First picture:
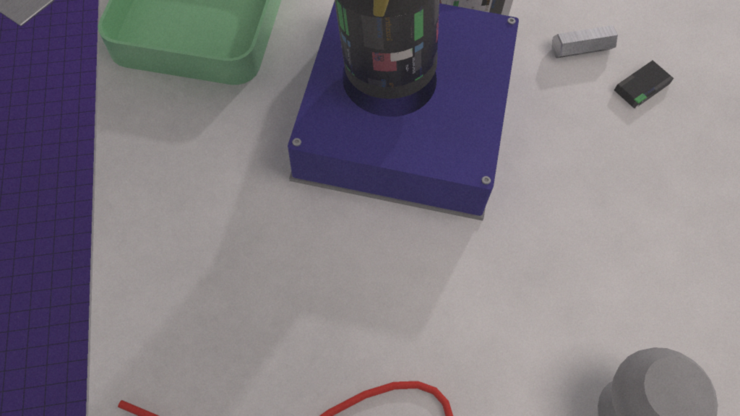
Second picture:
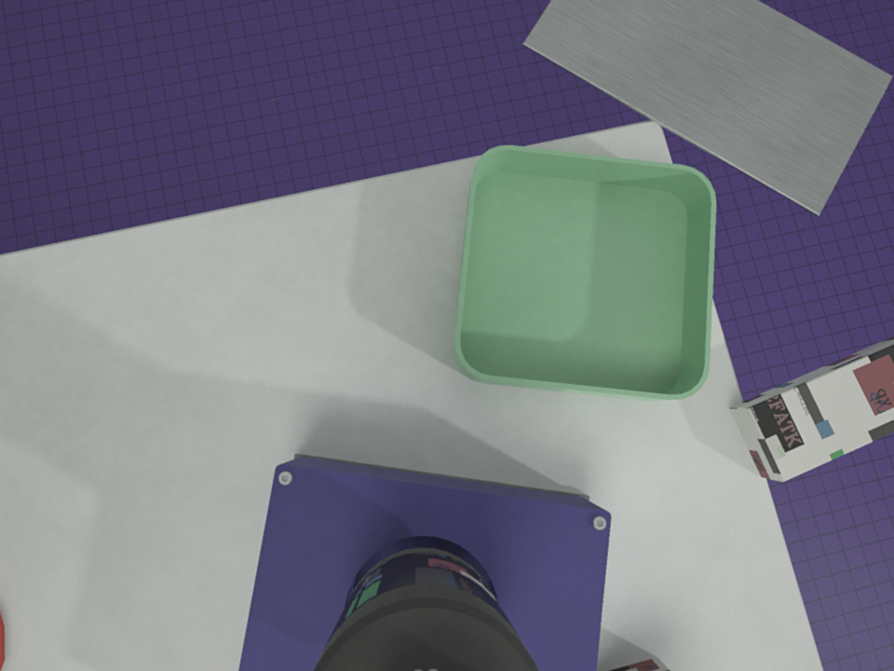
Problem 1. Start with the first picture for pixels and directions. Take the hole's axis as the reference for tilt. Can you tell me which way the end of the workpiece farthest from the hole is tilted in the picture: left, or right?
Left
